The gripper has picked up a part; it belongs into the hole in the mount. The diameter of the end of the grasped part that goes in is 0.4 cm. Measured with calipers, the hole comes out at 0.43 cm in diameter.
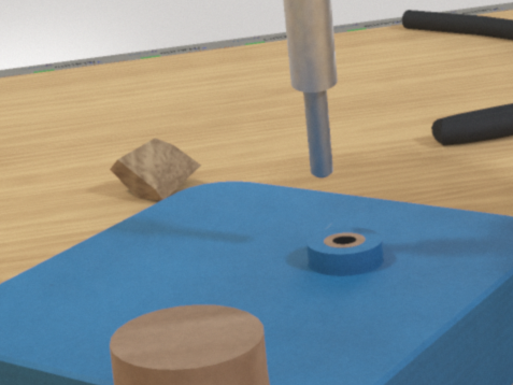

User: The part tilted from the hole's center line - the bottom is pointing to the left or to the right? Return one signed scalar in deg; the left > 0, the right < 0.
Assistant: -1
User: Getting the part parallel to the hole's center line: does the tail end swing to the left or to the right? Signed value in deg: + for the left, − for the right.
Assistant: -1
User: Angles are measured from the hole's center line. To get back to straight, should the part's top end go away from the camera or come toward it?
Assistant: Away
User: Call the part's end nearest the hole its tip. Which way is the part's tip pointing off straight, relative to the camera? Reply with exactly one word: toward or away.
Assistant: away
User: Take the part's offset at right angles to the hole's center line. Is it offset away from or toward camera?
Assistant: Away
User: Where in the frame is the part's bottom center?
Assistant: (322, 173)
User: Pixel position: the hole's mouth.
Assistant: (344, 240)
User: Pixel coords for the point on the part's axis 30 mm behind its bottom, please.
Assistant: (308, 16)
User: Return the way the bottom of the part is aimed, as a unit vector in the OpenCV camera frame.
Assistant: [0.11, 0.86, 0.49]
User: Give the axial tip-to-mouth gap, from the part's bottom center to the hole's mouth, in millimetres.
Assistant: 11 mm
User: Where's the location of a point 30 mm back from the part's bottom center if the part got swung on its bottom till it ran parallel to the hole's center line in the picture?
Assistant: (310, 5)
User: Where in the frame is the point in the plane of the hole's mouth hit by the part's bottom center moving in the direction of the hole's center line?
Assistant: (326, 234)
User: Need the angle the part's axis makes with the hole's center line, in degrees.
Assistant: 12°
